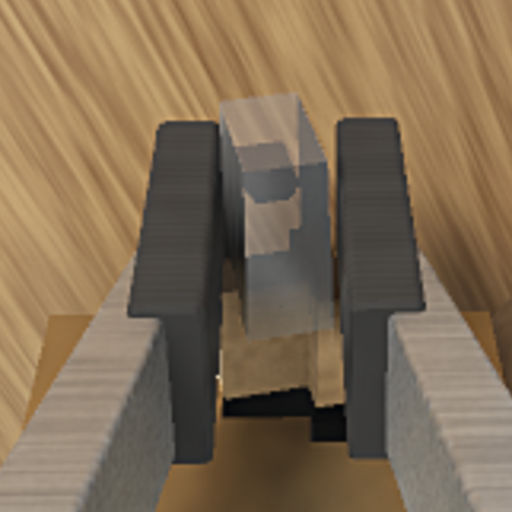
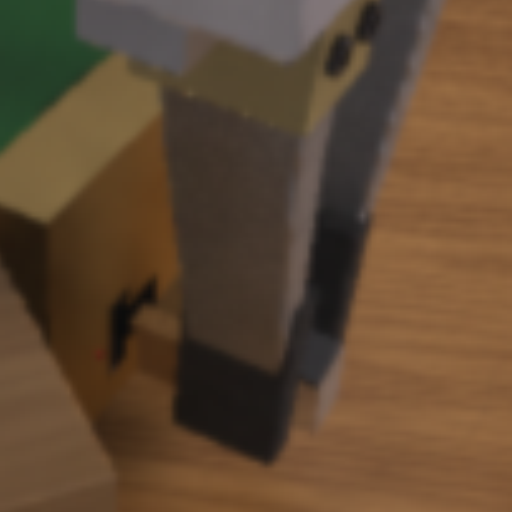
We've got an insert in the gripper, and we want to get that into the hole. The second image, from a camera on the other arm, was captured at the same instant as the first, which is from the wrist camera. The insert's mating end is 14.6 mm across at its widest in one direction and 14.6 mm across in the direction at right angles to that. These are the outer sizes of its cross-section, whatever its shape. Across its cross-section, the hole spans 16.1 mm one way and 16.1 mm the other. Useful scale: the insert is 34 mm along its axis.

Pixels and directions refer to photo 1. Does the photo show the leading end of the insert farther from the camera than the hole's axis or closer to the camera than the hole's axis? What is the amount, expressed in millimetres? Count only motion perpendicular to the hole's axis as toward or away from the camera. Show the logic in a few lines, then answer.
Photo 1: tip at (278, 373), hole at (291, 392)
Photo 2: tip at (154, 316), hole at (133, 316)
Let g be the gap along the axis, d the offset away from photo 1's camera, and s the offset to the right in photo 1
s ≈ -1.5 mm
In photo 1 it looks 2.3 mm out along the axis: 0.75 g + 0.67 d = 2.3
In photo 2 it looks -1.4 mm across the axis (down is positive): 0.69 d + 0.73 s = -1.4
Solving: g = 3.5 mm, d = -0.4 mm
Answer: 0.4 mm closer
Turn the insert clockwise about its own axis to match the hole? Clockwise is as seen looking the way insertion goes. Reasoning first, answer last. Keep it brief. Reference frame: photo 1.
Across its tip, its midline runs from (221, 382) to (334, 364)
Matched to the hole, that would run from (220, 374) to (336, 371)
So it's rolled about 12° counterclockwise
Answer: Yes
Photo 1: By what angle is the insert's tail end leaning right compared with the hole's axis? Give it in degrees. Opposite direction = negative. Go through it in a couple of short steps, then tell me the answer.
Tip at (278, 373)
30 mm back along its center line: (272, 160)
If it were straight, that would be at (276, 161)
The difference has a component of 3.9 px left
At about 9.09 px/mm, that's 3.9 / 9.09 = 0.4 mm
Its tail end leans asin(0.4 / 30) = 1° that way, so its tip points right
Answer: -1
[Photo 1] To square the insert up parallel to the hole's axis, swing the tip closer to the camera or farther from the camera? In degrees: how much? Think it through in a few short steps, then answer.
If it were straight, the insert would be seen about 49° from end-on
It's seen about 50° from end-on
Its tail end leans 50 - 49 = 1° farther from the camera, so its tip points closer to the camera
Answer: 1° farther
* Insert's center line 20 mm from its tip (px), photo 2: (256, 359)
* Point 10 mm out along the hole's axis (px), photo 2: (182, 337)
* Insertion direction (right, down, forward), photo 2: [-0.86, -0.42, 0.29]
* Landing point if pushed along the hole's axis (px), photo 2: (137, 309)
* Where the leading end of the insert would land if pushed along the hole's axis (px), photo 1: (278, 395)
